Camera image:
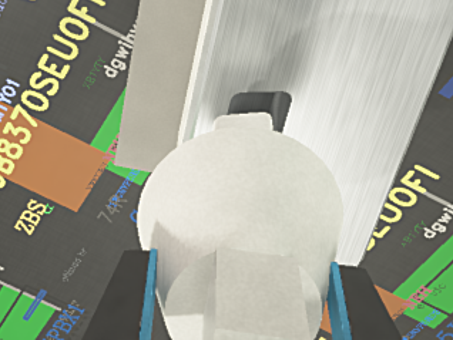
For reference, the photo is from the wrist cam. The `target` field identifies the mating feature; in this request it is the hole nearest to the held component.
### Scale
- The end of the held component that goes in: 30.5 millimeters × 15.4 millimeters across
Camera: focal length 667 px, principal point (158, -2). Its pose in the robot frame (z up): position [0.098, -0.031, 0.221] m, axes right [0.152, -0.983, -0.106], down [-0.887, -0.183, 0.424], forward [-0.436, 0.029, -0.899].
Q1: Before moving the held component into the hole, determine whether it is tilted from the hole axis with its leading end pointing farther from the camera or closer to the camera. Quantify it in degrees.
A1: 0°
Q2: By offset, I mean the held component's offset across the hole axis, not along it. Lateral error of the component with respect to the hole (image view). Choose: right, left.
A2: Left
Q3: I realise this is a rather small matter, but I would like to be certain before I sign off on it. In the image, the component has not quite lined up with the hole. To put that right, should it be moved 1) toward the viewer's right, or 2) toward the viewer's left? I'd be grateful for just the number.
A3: 1
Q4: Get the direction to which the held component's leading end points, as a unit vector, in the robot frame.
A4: [-0.01, 0.02, -1.00]
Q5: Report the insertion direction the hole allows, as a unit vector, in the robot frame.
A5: [0.00, 0.00, -1.00]
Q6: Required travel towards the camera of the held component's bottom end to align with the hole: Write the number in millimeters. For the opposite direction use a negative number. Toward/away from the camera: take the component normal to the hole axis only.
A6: -2.6
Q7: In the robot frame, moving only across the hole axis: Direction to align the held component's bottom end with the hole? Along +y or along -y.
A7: -y
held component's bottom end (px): (235, 151)
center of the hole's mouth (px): (252, 132)
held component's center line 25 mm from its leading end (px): (238, 214)
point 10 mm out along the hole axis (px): (253, 153)
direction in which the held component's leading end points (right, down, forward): [0.08, -0.42, 0.91]
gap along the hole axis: 12.8 mm
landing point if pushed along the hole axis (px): (235, 125)
